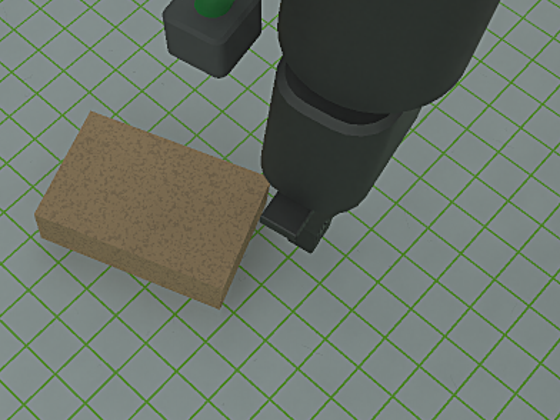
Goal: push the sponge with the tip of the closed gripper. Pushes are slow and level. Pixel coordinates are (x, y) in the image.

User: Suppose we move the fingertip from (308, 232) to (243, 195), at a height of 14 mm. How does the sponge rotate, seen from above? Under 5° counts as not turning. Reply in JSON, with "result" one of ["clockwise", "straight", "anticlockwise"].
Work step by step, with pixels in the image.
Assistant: In the image, it goes mostly left.
The center of mass is at (154, 208).
The push's line passes above the center of mass.
Pushing left, above the center of mass, turns it counterclockwise.
Answer: {"result": "anticlockwise"}
